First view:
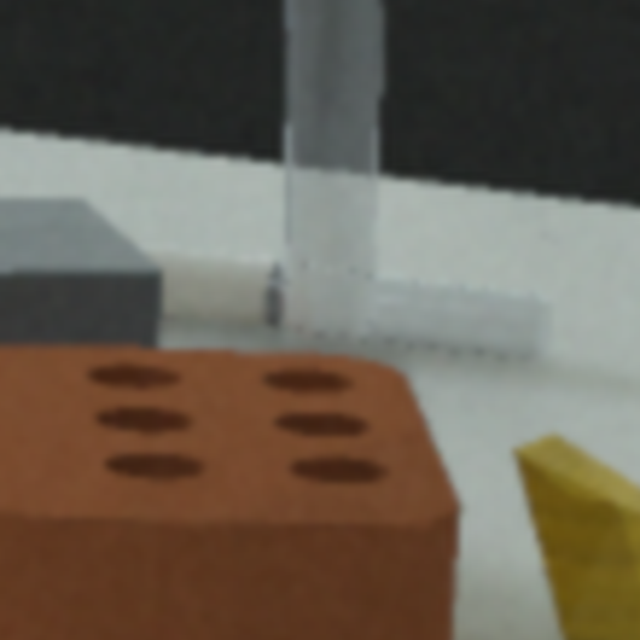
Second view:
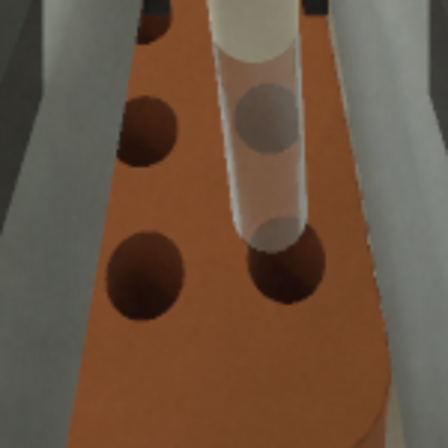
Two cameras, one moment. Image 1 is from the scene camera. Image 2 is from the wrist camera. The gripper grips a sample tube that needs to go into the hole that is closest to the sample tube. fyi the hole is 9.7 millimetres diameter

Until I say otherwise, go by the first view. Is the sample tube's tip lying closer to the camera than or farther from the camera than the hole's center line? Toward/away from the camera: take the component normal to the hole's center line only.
Closer
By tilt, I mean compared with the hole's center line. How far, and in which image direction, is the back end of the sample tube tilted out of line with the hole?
2° to the left
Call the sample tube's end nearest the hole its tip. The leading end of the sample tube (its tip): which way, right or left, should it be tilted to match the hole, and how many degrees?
Left, 2°
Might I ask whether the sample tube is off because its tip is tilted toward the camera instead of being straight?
No
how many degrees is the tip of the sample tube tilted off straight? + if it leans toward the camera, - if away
-3°
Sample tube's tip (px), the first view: [328, 326]
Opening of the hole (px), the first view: [339, 470]
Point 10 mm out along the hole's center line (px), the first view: [346, 369]
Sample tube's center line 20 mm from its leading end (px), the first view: [332, 122]
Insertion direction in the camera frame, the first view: [-0.09, 0.98, 0.19]
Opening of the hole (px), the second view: [286, 258]
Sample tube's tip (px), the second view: [270, 213]
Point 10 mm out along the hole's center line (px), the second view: [286, 211]
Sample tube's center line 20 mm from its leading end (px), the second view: [262, 114]
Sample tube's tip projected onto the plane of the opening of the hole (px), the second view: [270, 283]
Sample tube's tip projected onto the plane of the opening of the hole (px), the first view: [319, 476]
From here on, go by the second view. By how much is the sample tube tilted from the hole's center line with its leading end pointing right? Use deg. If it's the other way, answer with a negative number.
2
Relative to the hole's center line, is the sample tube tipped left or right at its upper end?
Left
